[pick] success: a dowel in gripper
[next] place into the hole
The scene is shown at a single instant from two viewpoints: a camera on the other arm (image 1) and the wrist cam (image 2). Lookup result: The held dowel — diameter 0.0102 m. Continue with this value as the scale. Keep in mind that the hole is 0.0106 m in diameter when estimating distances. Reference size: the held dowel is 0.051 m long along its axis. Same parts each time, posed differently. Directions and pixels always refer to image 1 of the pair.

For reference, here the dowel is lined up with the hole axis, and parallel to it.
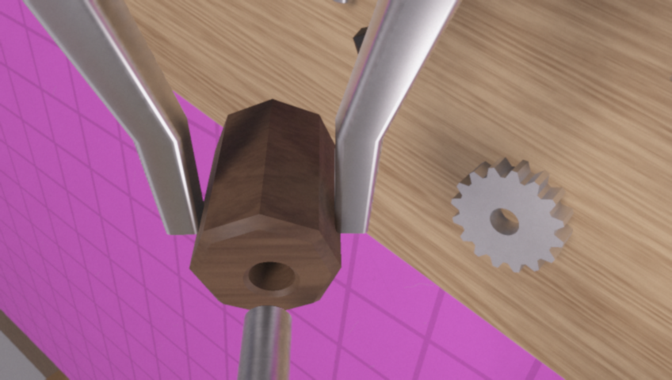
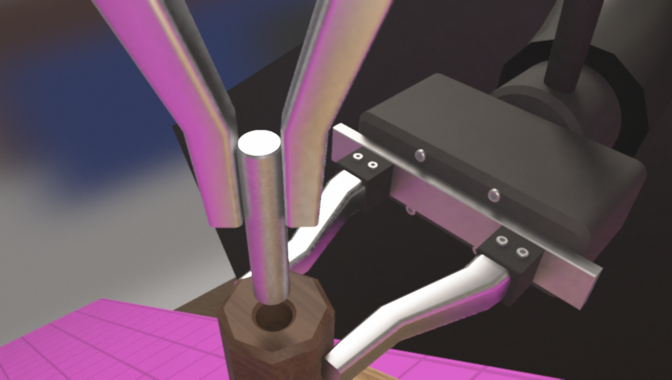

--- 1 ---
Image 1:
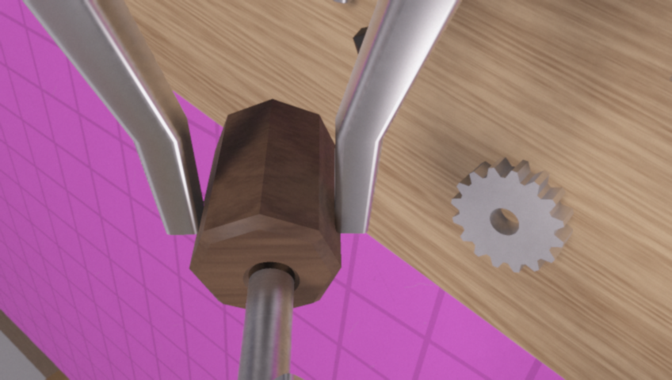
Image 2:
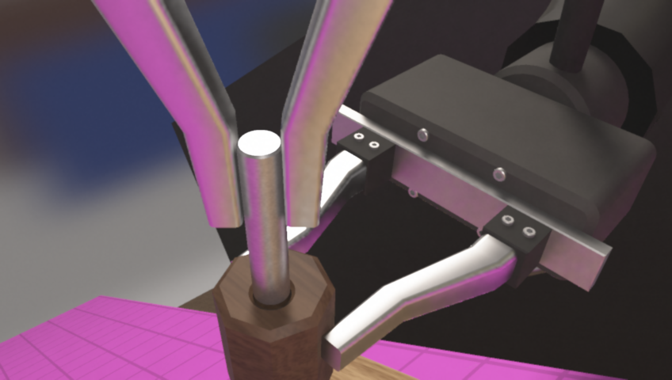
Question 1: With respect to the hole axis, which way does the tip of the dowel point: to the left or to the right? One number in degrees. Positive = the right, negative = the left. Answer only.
0

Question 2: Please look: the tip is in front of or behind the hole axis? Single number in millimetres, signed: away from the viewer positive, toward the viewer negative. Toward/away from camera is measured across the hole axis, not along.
0

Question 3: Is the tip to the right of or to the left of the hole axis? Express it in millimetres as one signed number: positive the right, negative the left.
0

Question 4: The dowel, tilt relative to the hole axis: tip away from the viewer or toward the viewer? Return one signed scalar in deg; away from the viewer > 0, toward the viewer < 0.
0

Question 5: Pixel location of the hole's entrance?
(271, 280)

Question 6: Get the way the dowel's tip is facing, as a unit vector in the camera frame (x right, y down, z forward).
[-0.02, -0.68, 0.74]

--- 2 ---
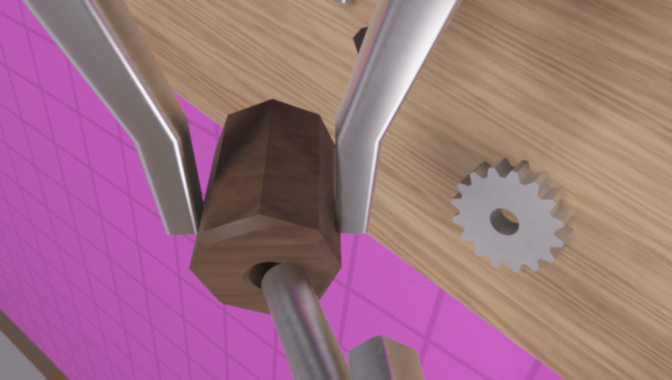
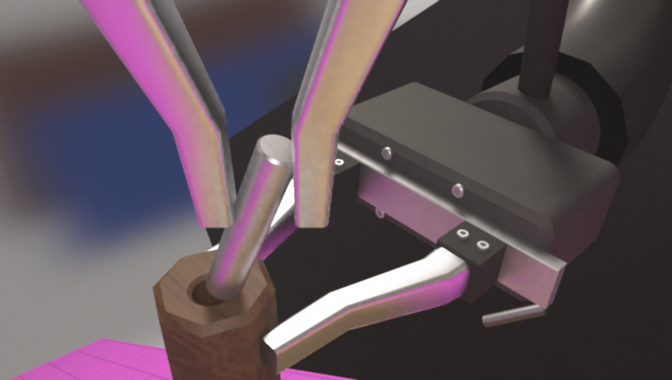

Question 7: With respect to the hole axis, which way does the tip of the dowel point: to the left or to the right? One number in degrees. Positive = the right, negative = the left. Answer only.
-17

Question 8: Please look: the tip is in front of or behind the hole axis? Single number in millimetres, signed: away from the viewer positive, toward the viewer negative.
-3

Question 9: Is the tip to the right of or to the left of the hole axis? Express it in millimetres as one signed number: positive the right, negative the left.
3

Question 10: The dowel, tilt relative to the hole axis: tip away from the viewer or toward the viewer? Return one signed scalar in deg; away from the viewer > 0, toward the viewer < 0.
13

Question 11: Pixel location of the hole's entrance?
(271, 280)

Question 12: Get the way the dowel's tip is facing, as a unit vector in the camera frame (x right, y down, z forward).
[-0.33, -0.50, 0.80]

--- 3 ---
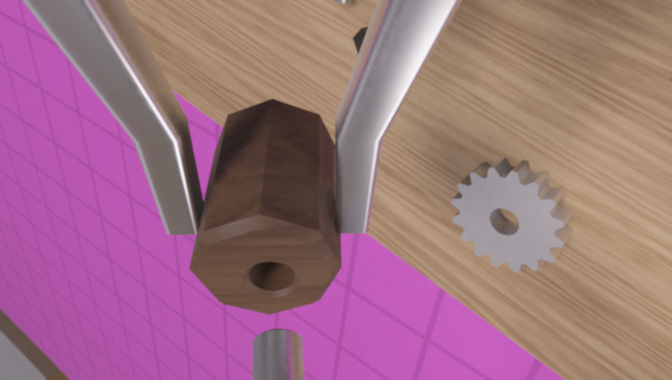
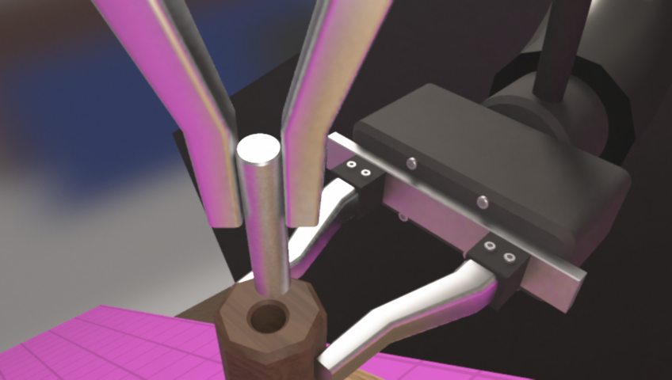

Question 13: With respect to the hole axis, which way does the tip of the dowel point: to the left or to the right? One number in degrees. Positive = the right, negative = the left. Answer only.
-4

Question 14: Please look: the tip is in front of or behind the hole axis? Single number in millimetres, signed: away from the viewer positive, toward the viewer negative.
-1

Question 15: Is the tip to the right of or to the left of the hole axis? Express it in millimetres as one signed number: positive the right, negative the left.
2

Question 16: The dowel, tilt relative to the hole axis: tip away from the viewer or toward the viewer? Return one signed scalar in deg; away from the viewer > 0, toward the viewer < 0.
-4

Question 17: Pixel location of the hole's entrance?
(271, 280)

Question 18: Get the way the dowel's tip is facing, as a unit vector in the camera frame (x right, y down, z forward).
[-0.09, -0.73, 0.68]

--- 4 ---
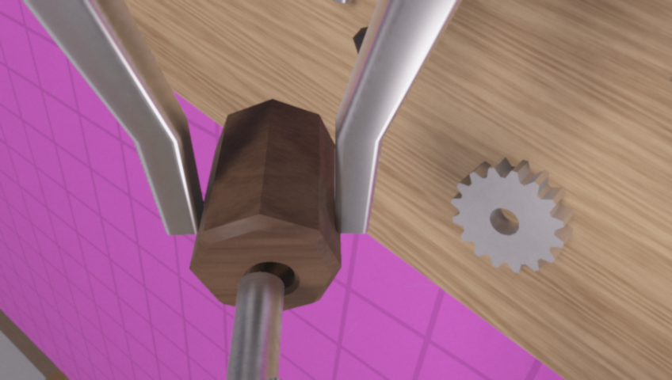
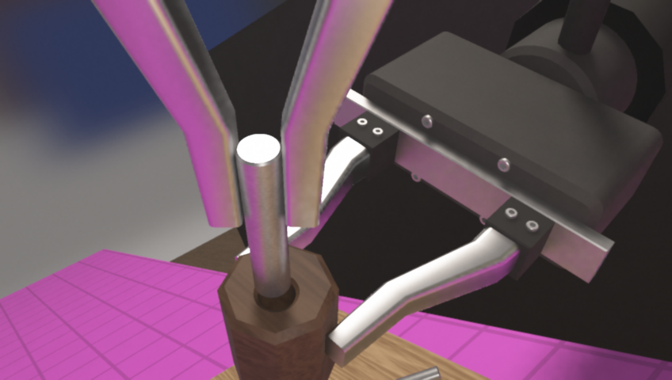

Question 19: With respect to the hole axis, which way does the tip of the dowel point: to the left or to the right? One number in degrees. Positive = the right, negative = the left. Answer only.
0

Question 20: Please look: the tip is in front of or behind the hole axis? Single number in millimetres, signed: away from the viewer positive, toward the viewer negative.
0

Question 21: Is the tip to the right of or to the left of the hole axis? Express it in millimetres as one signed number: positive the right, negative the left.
-2

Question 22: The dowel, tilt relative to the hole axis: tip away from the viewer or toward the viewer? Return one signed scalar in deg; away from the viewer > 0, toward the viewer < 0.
0

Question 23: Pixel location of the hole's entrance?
(271, 280)

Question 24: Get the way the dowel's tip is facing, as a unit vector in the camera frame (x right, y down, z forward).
[-0.02, -0.68, 0.73]

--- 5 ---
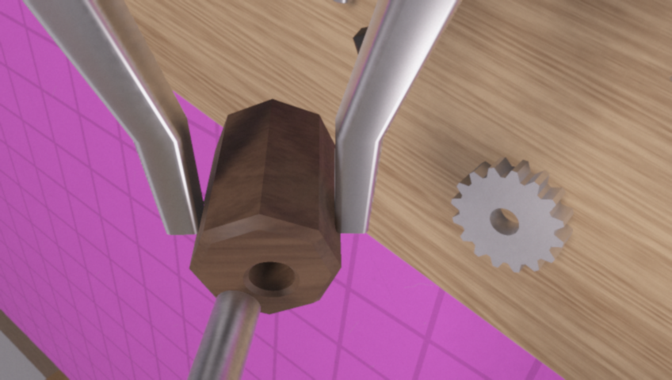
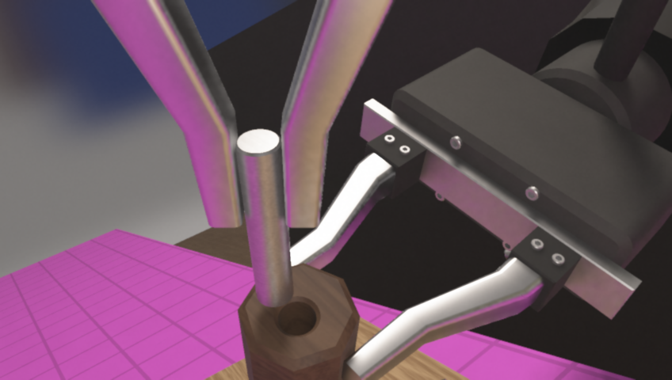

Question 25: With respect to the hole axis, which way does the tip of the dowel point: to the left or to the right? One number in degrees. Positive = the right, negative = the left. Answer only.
8

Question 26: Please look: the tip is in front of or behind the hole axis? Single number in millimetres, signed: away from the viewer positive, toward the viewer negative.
3

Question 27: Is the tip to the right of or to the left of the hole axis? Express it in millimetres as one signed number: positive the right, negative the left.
-7

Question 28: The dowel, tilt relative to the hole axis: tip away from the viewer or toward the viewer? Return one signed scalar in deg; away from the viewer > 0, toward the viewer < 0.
2

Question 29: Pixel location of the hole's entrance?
(271, 280)

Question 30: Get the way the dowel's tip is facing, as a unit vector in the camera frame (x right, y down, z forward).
[0.12, -0.63, 0.77]
